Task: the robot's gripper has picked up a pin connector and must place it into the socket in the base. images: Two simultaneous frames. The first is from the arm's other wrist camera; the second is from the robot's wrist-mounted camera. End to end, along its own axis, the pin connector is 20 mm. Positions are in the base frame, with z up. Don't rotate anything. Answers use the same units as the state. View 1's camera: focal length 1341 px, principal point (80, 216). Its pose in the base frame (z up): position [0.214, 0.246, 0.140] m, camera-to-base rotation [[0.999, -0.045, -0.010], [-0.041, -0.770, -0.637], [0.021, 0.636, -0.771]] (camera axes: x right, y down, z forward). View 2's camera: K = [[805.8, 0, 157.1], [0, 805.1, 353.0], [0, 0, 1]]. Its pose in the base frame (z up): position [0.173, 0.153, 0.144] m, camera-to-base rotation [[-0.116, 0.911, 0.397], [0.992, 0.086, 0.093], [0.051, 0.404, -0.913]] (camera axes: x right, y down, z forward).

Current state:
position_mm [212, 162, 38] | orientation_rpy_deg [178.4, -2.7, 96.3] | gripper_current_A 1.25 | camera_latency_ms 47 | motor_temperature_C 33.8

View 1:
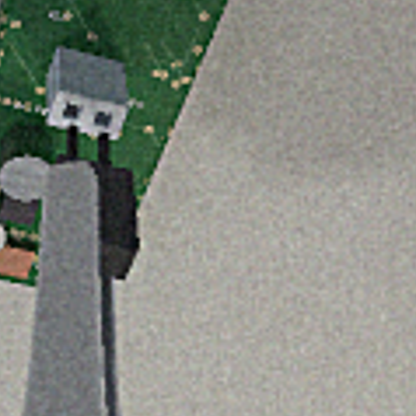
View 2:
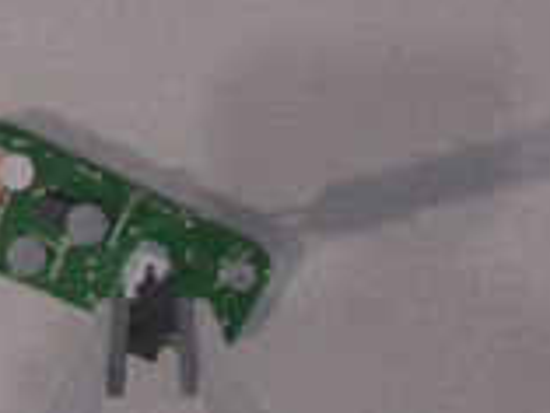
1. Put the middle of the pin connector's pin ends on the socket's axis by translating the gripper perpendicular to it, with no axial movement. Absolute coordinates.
[212, 162, 38]

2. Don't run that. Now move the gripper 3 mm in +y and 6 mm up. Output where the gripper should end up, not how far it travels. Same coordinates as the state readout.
[212, 165, 44]
